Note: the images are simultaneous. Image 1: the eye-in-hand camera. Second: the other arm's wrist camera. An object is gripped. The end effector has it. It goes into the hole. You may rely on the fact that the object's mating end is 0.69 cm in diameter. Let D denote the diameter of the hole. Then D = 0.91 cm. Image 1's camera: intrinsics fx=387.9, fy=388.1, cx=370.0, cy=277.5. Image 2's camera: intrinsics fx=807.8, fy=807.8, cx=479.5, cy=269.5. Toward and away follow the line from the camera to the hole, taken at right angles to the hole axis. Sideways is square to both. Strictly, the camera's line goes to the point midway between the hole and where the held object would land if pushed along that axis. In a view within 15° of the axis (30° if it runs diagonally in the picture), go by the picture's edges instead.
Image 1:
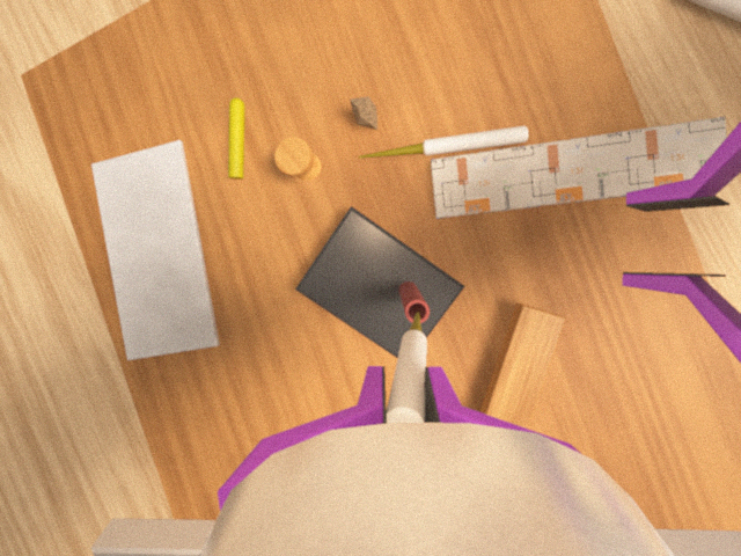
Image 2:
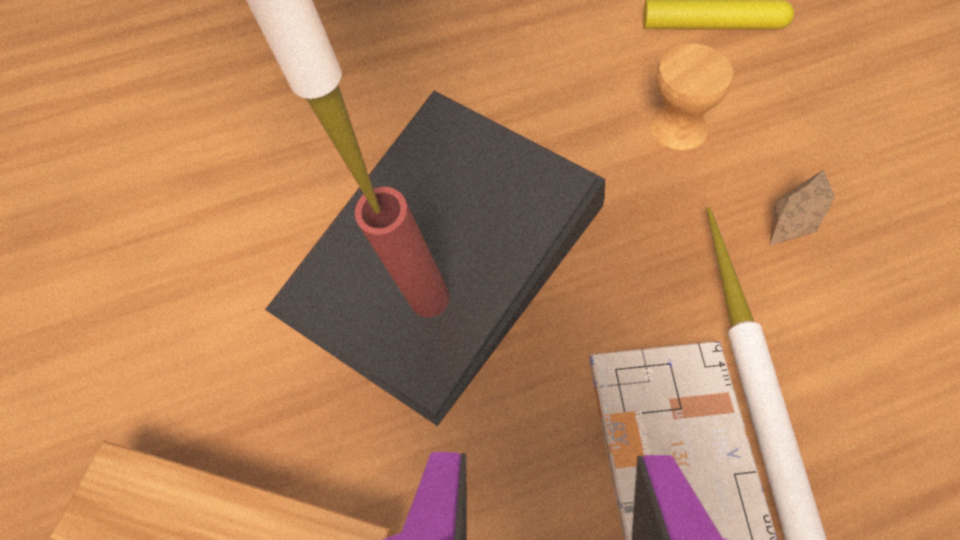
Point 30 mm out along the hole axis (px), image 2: (343, 142)
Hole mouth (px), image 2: (380, 210)
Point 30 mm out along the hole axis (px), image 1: (424, 328)
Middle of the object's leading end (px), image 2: (377, 210)
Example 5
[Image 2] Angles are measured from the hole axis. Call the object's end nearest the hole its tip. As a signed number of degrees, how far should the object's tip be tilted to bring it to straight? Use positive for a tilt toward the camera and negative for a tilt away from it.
-7°
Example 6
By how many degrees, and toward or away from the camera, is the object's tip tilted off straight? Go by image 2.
7 degrees, toward the camera.
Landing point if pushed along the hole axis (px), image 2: (377, 211)
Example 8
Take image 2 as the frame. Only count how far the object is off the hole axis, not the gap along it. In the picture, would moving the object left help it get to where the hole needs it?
No
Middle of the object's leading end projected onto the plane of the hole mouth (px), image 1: (417, 313)
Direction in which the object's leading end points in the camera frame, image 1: [0.15, -0.16, 0.98]
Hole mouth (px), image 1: (417, 311)
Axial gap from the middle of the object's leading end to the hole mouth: 0.2 mm
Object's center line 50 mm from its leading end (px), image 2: (304, 52)
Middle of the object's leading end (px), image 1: (417, 313)
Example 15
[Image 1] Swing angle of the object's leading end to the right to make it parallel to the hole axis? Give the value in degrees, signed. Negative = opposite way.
-8
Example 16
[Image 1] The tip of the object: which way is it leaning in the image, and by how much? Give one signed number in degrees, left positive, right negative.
-8°
